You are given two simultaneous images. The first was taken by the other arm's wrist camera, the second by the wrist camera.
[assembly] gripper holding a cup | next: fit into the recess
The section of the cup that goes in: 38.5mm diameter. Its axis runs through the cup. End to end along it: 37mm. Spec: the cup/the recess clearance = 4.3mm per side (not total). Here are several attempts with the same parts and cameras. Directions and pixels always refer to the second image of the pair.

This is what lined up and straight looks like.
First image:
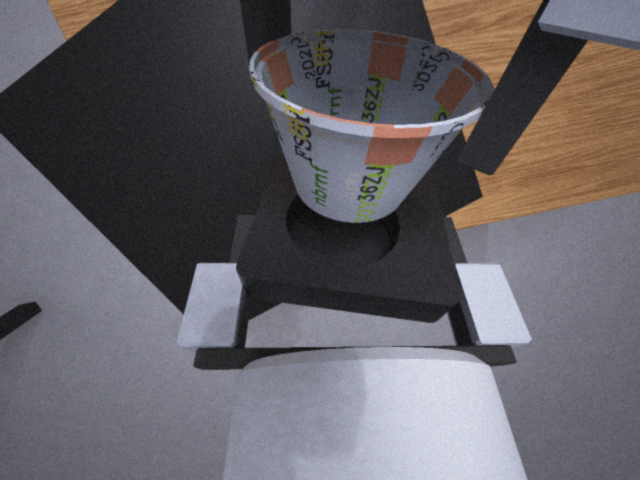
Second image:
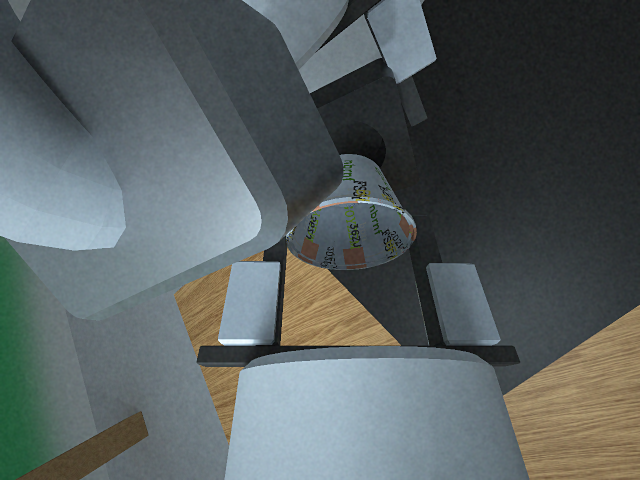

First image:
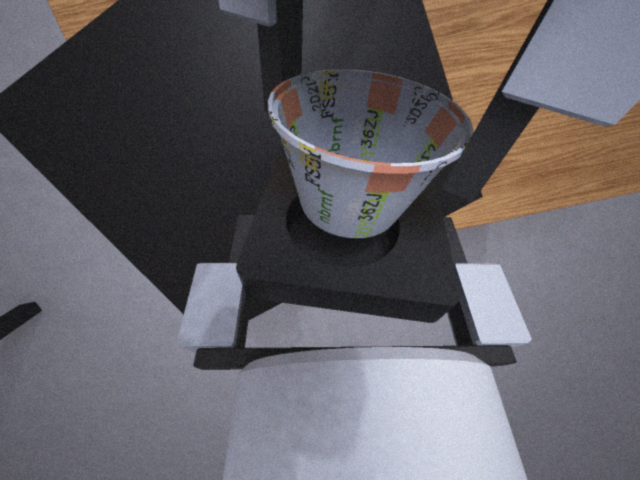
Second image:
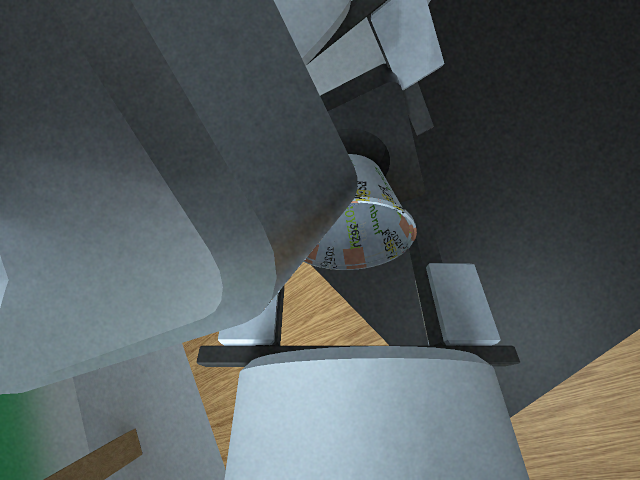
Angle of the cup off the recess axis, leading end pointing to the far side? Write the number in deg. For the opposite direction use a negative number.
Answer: -2

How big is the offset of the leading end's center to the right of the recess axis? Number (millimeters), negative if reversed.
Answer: -0.6

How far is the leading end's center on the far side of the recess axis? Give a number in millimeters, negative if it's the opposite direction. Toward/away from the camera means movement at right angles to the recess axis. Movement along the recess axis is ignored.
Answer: 2.9
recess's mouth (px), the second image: (345, 168)

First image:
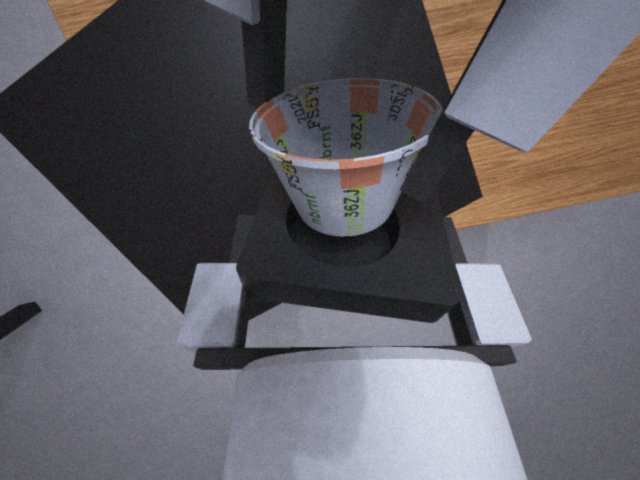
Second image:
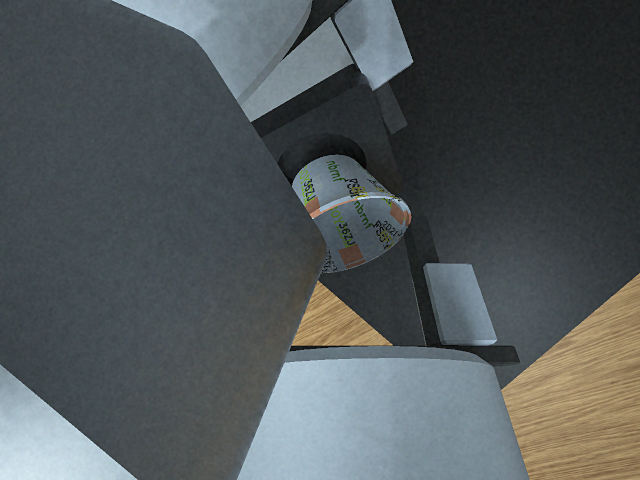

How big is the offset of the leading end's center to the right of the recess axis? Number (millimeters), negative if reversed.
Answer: 1.8

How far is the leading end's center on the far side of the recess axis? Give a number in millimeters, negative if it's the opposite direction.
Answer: 4.7
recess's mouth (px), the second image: (321, 172)

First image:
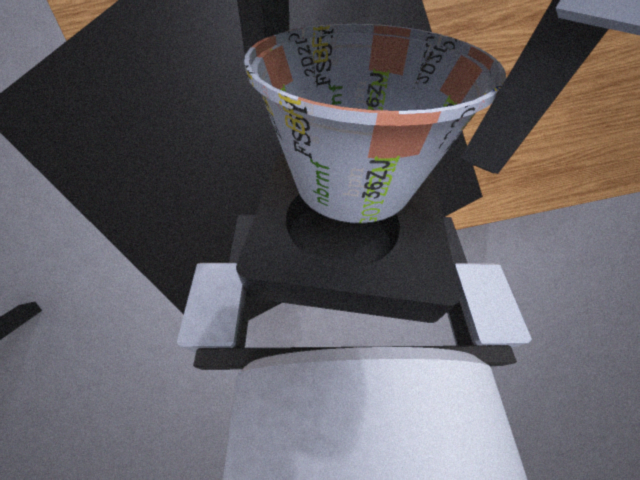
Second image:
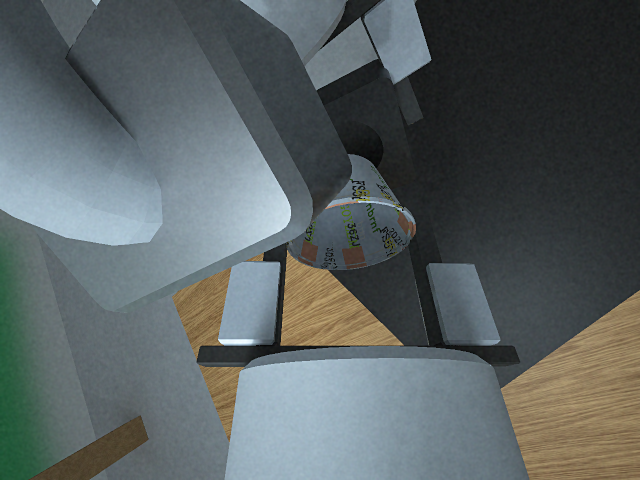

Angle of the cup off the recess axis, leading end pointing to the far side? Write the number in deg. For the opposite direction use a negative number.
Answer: 0

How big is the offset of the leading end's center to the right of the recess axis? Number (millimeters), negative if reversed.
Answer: -1.9

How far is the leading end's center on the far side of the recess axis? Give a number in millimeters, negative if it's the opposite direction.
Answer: -2.3
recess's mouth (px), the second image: (341, 157)
